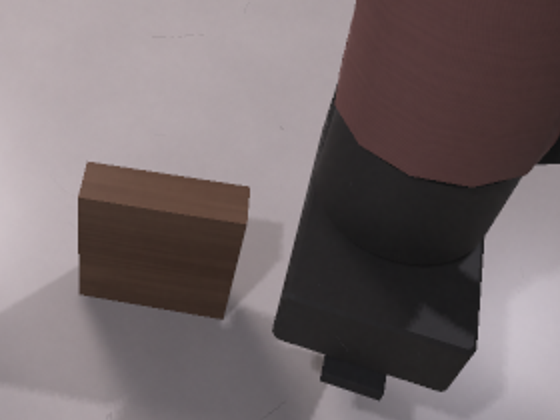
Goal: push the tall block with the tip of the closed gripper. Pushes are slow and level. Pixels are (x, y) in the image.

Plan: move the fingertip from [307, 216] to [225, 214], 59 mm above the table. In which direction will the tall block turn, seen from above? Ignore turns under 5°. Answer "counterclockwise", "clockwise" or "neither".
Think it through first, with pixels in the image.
In the image, it goes mostly left.
The center of mass is at [158, 244]. Projected to the push's height, it's at [162, 212].
The push's line passes through the center of mass.
Pushing left, through the center of mass, slides it with almost no turn.
Answer: neither
